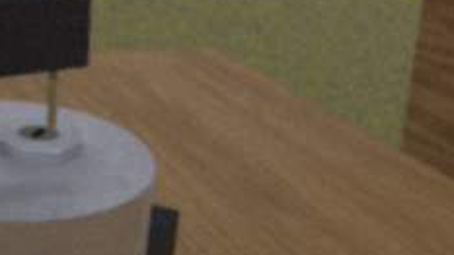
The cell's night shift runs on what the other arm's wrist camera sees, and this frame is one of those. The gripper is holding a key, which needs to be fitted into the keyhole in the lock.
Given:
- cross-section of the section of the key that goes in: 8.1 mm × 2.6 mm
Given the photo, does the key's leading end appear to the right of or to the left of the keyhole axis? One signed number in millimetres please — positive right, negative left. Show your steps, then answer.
Tip at (51, 129), keyhole at (38, 133)
Gap along the axis ≈ 4.9 mm
Pushed straight in, it lands at (50, 143)
Its miss has a component of 12.3 px right
Scale that way ≈ 3.05 px/mm
Offset = 12.3 / 3.05 = 4.0 mm
Final answer: 4.0
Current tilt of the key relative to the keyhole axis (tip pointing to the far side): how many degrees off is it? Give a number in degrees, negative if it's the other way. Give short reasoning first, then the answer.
Tip at (51, 129)
10 mm back along its center line: (52, 100)
If it were straight, that would be at (54, 99)
The difference has a component of 0.6 px to the near side
At about 1.02 px/mm, that's 0.6 / 1.02 = 0.6 mm
Its tail end leans asin(0.6 / 10) = 3° that way, so its tip points to the far side
Final answer: 3
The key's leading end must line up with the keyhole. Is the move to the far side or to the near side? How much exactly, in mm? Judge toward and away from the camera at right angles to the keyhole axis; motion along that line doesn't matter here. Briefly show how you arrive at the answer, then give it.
Tip at (51, 129), keyhole at (38, 133)
Gap along the axis ≈ 4.9 mm
Pushed straight in, it lands at (50, 143)
Its miss has a component of 9.7 px to the near side
Scale that way ≈ 1.14 px/mm
Offset = 9.7 / 1.14 = 8.5 mm
Final answer: Far side, 8.5 mm
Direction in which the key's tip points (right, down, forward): [-0.05, 0.98, 0.19]
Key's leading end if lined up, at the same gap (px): (40, 119)
